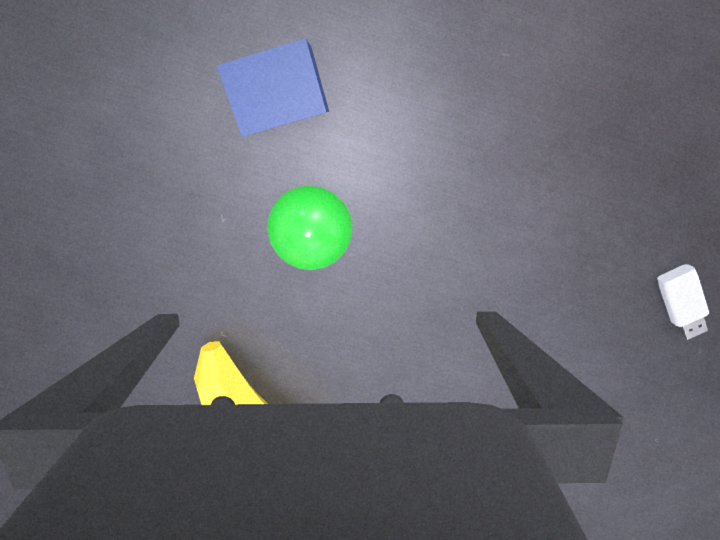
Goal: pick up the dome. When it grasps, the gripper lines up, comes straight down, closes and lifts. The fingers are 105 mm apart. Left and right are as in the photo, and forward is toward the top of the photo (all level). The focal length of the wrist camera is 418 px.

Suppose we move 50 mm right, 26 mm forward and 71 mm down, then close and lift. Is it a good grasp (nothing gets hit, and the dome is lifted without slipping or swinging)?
No.

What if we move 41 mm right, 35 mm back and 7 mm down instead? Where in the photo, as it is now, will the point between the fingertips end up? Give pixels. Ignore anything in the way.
(434, 387)

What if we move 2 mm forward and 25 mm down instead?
(331, 283)

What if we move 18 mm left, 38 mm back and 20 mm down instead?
(292, 373)

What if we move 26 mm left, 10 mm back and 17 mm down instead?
(267, 320)
